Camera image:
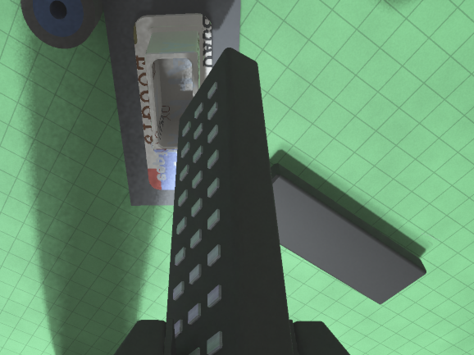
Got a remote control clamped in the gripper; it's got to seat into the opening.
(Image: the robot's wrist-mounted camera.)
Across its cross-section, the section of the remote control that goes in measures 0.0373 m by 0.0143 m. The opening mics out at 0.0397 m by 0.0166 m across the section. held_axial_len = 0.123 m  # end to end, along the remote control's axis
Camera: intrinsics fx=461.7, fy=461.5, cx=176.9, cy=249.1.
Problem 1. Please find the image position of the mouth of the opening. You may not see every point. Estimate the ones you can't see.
x=173, y=106
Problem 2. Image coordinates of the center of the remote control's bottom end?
x=216, y=92
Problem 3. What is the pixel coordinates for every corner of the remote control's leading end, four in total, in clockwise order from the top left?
x=228, y=48, x=254, y=63, x=206, y=130, x=182, y=118
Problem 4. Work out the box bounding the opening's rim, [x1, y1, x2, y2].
[150, 58, 194, 147]
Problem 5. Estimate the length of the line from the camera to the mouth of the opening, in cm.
21.0 cm
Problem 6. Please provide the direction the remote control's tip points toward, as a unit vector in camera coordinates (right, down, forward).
[0.04, -0.78, 0.62]
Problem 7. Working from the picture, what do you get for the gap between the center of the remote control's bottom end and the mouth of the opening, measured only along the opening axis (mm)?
16.1 mm
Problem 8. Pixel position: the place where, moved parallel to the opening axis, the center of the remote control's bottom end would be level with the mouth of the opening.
x=215, y=77
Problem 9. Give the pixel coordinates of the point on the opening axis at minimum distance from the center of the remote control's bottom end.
x=171, y=122
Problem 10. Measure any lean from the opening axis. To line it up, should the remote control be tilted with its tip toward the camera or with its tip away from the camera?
Tilt it 11.1° with its tip away from the camera.
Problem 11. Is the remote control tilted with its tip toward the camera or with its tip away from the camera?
It's tilted 11.1° with its tip toward the camera.
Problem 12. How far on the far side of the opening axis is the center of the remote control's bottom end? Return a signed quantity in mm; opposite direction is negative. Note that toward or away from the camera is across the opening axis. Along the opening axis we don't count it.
-13.4
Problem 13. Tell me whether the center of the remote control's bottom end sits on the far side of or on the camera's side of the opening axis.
camera's side
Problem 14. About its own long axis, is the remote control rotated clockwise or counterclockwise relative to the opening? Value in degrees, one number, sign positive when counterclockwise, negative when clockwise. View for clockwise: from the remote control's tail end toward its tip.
-31.4
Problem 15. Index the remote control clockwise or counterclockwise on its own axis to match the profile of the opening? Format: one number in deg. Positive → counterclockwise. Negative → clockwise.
31.4
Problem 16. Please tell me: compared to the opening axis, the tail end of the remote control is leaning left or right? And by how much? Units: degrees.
right, 0.9 degrees
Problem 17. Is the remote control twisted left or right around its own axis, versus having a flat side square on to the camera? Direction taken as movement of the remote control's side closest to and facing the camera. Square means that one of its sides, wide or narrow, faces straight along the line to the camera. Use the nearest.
right
